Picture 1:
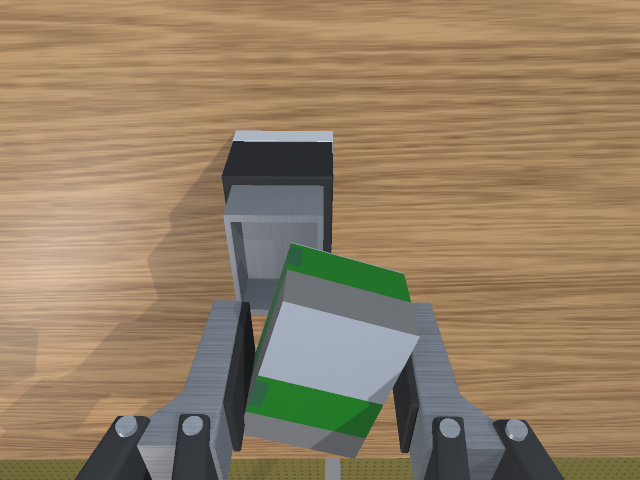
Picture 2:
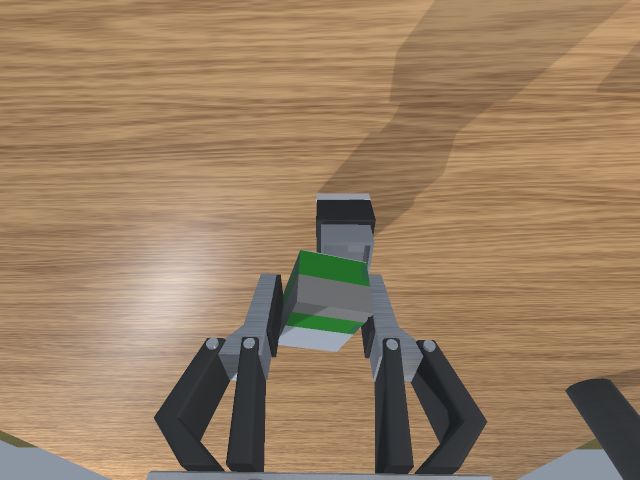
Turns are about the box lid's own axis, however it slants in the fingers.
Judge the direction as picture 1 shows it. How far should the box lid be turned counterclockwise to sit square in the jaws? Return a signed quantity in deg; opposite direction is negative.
17
